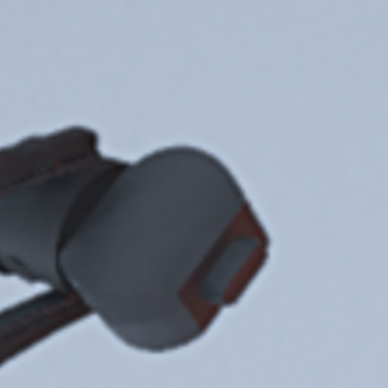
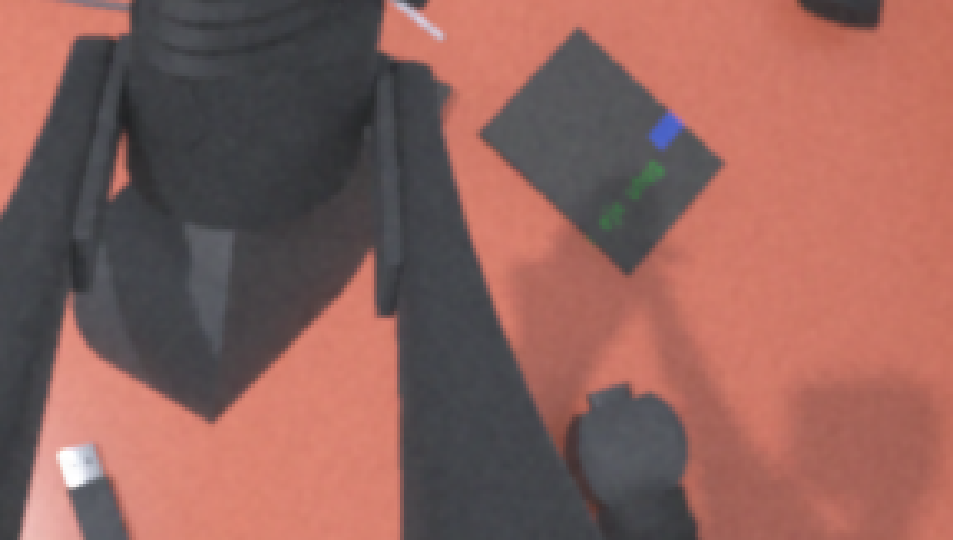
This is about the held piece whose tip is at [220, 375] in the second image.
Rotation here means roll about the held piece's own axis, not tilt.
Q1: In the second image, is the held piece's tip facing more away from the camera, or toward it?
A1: away

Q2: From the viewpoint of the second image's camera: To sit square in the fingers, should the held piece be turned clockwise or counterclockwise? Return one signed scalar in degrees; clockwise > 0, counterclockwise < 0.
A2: -32
